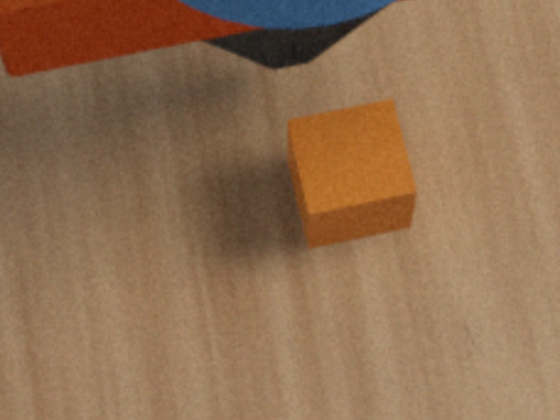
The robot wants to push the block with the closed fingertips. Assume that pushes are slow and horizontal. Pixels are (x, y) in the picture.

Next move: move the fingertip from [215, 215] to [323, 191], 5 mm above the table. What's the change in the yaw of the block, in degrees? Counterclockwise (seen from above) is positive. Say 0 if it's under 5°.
0
